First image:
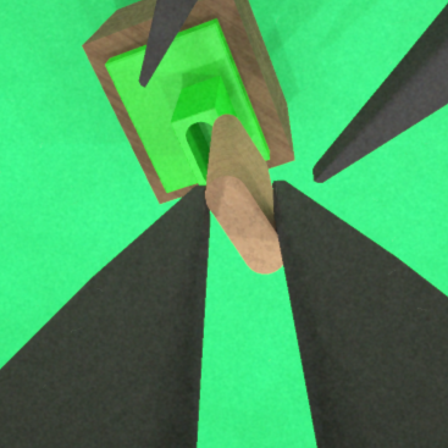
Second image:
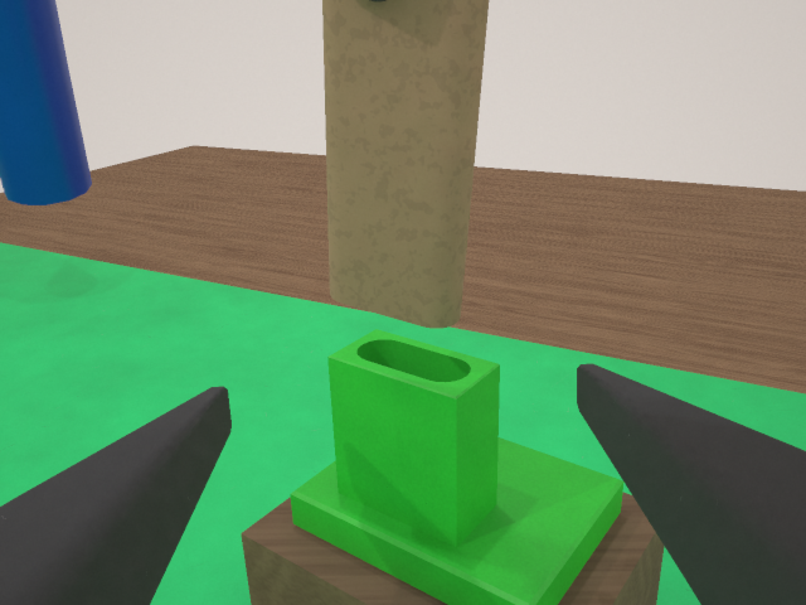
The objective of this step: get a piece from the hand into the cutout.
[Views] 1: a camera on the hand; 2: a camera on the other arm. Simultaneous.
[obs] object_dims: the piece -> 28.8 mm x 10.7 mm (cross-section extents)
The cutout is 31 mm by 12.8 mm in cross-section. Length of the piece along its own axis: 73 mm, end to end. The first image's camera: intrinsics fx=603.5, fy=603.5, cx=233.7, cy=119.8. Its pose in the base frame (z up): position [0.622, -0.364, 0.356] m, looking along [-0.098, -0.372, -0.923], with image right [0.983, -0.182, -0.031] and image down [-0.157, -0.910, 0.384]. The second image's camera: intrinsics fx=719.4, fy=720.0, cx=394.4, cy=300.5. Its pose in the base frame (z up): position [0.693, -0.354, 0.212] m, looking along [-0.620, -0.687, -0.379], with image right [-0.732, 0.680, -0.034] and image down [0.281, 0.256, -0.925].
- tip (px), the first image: (240,148)
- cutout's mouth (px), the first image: (209,155)
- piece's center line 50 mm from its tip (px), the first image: (243,194)
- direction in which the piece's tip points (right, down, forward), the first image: [-0.01, -0.21, 0.98]
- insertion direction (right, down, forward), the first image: [0.03, -0.38, 0.92]
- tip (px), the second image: (393,302)
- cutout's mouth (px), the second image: (412,359)
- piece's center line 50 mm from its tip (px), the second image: (401,53)
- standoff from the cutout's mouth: 22.7 mm
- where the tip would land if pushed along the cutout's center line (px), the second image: (397,398)
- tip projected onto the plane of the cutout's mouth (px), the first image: (241,124)
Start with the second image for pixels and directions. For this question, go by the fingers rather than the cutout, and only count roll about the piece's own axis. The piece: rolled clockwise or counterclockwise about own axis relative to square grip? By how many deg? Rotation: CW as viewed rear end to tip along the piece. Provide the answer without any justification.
counterclockwise, 28.5°
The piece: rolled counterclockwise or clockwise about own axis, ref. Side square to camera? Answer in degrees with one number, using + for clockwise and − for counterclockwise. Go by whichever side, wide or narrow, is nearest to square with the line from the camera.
24.6
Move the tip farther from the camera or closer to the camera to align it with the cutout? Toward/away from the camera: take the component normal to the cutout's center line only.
farther
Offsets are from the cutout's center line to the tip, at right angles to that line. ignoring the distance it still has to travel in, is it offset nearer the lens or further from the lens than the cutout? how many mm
nearer the lens, 18.6 mm
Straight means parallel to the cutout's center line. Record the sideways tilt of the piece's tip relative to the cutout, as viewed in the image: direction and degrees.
Left, 3.4°
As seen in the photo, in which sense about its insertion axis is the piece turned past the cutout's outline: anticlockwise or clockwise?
anticlockwise
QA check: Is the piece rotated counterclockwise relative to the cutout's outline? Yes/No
Yes
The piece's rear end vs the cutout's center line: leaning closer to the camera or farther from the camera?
closer
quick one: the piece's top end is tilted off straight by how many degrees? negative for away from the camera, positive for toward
+9.9°
